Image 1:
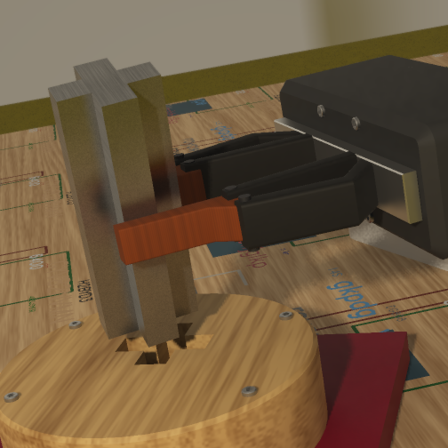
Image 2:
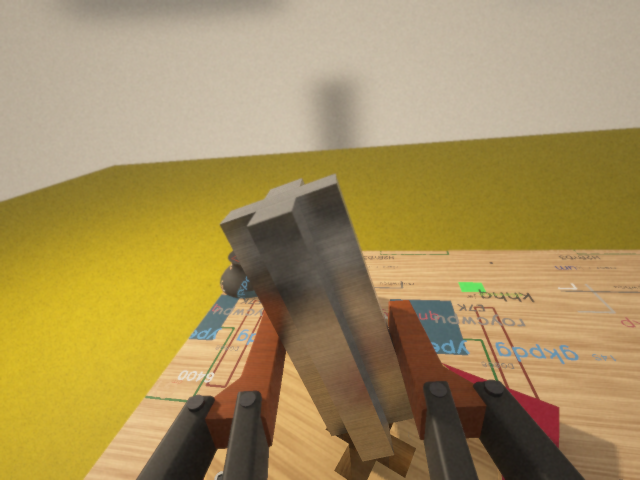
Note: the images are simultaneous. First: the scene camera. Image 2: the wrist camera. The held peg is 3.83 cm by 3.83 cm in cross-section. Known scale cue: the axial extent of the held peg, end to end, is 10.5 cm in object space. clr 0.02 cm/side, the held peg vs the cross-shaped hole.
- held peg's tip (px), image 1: (149, 316)
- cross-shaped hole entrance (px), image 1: (164, 343)
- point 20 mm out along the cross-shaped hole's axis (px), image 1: (155, 298)
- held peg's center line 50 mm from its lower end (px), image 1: (129, 213)
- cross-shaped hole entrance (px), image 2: (368, 438)
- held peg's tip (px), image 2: (371, 413)
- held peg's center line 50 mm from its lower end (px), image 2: (335, 329)
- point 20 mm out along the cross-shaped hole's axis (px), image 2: (367, 410)
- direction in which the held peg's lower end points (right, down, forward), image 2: [0.34, 0.86, 0.37]
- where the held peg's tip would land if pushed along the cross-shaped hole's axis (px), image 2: (372, 430)
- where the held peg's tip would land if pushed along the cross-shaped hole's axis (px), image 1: (154, 343)
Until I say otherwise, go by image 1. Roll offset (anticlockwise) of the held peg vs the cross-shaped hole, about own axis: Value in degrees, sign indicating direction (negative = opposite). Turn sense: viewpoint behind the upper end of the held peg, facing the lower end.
34
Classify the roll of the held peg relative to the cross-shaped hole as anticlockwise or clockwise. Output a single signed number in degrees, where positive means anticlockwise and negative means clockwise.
34
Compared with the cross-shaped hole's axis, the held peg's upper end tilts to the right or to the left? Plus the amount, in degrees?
0°
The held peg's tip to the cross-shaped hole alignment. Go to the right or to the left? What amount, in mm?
right, 4 mm
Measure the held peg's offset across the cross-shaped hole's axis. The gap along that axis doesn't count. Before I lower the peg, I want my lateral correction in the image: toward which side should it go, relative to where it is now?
The right.
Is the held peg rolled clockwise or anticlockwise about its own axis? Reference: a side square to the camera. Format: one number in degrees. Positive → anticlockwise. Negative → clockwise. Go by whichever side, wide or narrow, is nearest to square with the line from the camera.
11
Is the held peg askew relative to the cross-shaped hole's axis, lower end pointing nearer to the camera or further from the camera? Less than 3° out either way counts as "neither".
further
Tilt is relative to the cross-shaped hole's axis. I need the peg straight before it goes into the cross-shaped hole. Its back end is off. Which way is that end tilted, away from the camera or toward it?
Toward the camera.
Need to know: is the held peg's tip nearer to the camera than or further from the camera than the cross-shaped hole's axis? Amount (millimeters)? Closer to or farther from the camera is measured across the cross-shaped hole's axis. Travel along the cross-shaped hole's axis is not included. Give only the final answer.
further, 1 mm
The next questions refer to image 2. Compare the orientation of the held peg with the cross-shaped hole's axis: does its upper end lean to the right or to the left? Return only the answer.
left
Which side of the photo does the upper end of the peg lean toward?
The left.
